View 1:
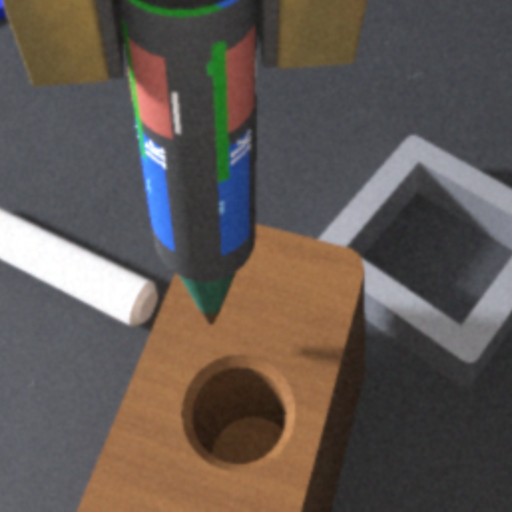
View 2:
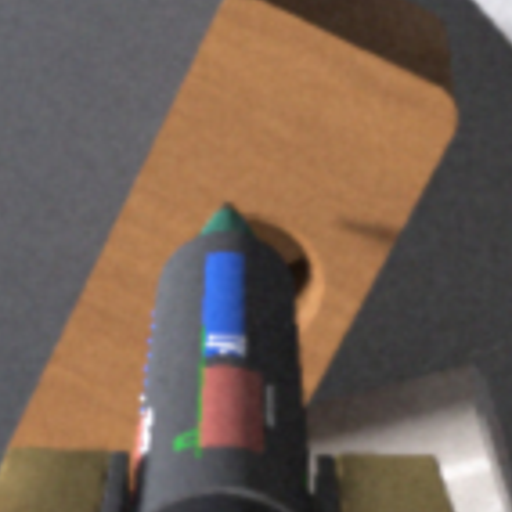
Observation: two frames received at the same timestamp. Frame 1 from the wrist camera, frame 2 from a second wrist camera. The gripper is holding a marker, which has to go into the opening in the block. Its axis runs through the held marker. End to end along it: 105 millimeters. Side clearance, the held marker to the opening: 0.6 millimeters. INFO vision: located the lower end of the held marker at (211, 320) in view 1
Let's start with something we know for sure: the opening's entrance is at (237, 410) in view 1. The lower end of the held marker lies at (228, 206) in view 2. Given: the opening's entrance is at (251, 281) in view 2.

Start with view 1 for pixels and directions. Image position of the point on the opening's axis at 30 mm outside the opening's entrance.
(217, 344)
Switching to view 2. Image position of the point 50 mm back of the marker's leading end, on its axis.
(224, 354)
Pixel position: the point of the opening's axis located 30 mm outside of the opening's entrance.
(230, 365)
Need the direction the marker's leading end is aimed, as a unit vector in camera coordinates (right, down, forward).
[-0.02, -0.29, 0.96]
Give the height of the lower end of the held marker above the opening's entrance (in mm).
8 mm
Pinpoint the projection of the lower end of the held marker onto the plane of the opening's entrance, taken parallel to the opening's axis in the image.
(234, 188)
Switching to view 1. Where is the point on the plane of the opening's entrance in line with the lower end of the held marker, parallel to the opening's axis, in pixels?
(216, 338)
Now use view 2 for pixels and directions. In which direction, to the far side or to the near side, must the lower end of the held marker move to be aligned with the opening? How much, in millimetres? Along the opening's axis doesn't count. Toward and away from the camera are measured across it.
far side, 14 mm
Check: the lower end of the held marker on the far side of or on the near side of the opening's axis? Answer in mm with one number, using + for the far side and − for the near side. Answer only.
-14
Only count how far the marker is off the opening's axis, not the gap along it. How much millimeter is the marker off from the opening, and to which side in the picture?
6 mm to the left
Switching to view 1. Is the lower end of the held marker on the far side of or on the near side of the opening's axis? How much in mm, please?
far side, 15 mm
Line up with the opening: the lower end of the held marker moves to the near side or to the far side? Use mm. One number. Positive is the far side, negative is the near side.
-15
